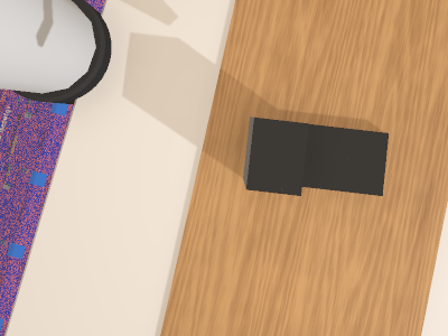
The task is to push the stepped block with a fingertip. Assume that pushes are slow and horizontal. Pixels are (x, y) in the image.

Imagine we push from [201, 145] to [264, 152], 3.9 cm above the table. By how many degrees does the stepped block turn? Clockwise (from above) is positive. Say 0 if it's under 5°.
0

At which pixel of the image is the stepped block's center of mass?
[290, 154]

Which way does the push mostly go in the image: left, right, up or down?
right
